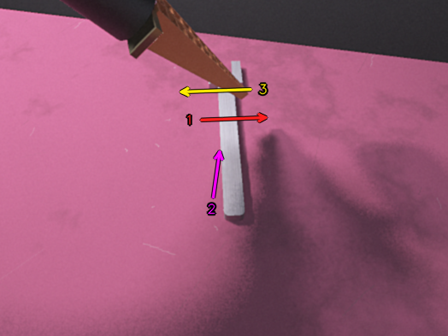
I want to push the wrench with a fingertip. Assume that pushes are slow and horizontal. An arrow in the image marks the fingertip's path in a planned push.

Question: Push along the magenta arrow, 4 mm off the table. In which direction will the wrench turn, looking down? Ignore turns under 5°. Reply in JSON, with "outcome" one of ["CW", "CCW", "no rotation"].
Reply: {"outcome": "no rotation"}
